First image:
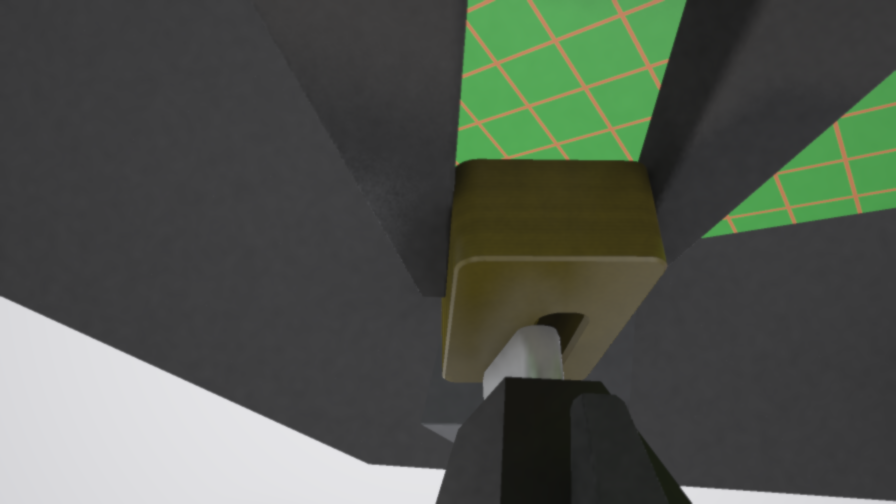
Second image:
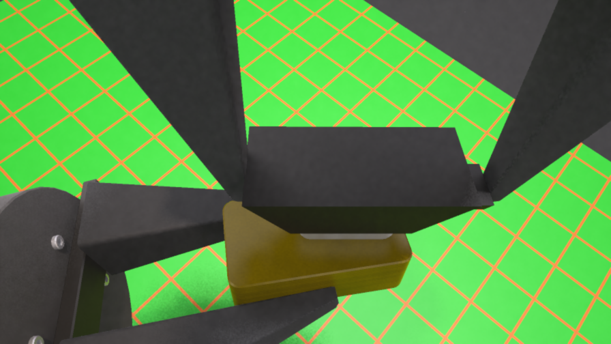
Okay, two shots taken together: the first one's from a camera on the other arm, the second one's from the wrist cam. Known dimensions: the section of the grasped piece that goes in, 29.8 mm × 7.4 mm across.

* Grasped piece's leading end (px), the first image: [517, 354]
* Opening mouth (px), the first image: [549, 347]
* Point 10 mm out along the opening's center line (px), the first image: [554, 399]
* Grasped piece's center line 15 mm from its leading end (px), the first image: [523, 433]
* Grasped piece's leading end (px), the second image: [345, 229]
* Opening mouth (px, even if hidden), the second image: [331, 216]
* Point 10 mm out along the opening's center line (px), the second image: [333, 197]
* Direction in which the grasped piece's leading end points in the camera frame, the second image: [-0.02, 0.64, 0.77]
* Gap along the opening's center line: 0.2 mm
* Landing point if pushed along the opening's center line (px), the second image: [345, 229]
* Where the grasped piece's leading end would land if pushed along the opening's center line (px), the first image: [517, 353]

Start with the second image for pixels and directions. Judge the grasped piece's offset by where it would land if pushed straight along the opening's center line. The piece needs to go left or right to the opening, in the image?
Left

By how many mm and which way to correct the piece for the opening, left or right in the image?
5.0 mm left

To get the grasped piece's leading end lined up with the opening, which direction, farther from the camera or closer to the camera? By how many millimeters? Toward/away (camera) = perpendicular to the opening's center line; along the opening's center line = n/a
4.1 mm farther

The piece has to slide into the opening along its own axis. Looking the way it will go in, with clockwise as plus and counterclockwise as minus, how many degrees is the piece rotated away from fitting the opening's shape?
+9°

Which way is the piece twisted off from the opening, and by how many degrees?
Clockwise, 9°

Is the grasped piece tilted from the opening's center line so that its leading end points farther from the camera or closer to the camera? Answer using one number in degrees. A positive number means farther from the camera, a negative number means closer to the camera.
0
